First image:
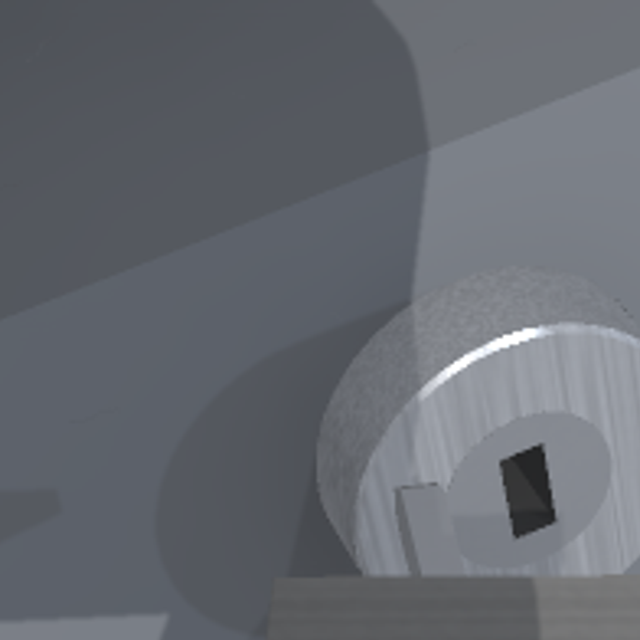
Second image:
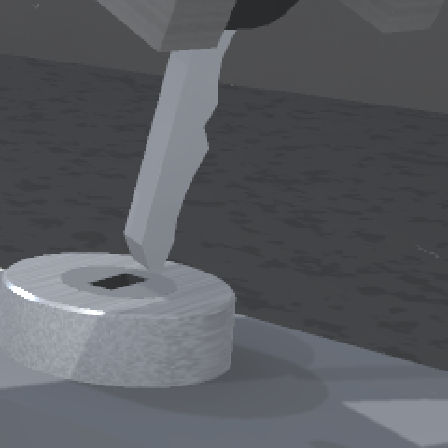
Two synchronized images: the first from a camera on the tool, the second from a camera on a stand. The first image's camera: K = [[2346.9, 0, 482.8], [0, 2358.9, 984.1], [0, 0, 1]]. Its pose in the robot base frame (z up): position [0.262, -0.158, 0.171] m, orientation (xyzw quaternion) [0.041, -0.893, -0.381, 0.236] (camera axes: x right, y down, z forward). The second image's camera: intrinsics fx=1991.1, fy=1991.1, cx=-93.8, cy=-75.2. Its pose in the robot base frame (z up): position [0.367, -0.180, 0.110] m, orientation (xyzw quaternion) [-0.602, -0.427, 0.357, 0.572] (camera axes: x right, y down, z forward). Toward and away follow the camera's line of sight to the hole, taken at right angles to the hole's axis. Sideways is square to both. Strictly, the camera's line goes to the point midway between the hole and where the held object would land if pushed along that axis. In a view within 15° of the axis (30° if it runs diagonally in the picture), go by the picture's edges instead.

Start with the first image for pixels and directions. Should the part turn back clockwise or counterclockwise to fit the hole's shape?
counterclockwise
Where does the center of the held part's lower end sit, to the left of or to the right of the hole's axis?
left
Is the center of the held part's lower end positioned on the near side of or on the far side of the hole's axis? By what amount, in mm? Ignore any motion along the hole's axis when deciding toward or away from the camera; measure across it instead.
near side, 10 mm
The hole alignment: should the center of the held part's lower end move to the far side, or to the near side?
far side
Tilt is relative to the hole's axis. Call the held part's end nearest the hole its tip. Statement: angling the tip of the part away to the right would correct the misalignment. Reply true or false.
false
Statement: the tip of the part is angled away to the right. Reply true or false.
true
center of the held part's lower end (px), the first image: [414, 497]
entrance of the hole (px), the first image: [528, 491]
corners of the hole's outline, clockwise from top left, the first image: [498, 460], [542, 442], [556, 522], [514, 539]
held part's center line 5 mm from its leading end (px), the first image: [427, 549]
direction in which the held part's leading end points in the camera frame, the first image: [-0.18, -0.76, 0.62]
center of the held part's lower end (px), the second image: [147, 263]
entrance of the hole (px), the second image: [118, 281]
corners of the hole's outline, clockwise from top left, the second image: [86, 283], [125, 273], [150, 279], [111, 290]
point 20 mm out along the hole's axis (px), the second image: [131, 96]
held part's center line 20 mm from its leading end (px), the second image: [196, 78]
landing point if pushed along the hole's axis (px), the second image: [144, 314]
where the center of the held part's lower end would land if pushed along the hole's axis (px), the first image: [384, 450]
